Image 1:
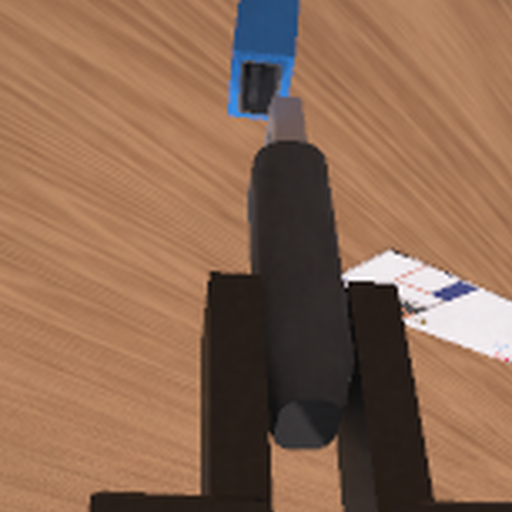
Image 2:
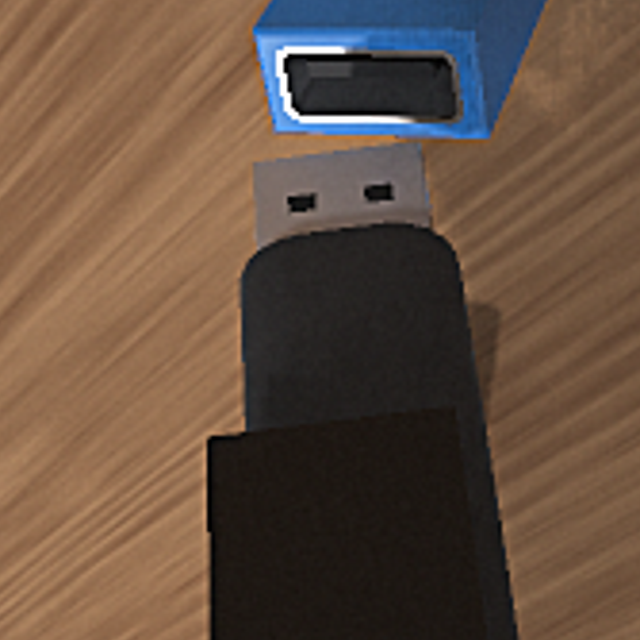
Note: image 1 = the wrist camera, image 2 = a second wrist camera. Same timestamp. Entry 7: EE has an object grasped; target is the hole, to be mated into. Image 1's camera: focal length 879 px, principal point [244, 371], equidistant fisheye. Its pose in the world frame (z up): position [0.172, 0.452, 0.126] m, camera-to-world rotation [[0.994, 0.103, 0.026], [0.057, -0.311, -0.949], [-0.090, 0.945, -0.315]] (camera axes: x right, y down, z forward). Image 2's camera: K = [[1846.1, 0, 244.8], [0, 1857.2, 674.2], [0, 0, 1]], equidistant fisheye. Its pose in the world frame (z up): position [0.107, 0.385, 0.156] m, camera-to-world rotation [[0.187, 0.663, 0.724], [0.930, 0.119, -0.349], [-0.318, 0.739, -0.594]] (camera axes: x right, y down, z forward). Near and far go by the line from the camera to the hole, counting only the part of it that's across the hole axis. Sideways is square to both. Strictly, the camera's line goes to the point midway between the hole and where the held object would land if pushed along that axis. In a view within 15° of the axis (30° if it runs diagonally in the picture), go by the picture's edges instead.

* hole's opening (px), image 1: [259, 89]
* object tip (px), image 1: [281, 128]
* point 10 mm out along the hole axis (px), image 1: [253, 143]
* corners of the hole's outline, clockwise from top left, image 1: [244, 61], [280, 65], [273, 115], [239, 111]
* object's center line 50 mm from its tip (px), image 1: [305, 403]
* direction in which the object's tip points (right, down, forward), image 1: [-0.03, -0.79, 0.61]
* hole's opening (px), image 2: [369, 85]
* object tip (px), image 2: [339, 173]
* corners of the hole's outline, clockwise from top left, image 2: [280, 53], [450, 55], [459, 118], [292, 114]
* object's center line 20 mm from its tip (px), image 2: [358, 364]
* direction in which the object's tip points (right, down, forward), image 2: [-0.03, -0.79, 0.61]
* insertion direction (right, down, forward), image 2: [0.32, -0.74, 0.59]
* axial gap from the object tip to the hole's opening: 5.9 mm
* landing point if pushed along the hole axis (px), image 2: [361, 129]
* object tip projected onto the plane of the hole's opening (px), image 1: [284, 96]
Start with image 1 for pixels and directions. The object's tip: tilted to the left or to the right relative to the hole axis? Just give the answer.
left
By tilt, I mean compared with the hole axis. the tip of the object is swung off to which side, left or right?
left
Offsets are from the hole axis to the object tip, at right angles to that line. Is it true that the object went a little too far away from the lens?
Yes
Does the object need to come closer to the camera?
Yes.
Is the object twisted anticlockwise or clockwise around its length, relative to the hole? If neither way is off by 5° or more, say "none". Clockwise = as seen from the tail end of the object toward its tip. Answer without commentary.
none
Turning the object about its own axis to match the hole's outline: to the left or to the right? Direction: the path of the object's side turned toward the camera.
left
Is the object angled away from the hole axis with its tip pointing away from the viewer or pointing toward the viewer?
away
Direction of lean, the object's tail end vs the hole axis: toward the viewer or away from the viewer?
toward
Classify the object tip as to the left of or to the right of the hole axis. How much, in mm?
right, 3.8 mm
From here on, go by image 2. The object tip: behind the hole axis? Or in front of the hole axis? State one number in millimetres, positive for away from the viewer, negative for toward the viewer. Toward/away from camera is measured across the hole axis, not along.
3.9
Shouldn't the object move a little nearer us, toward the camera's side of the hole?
Yes
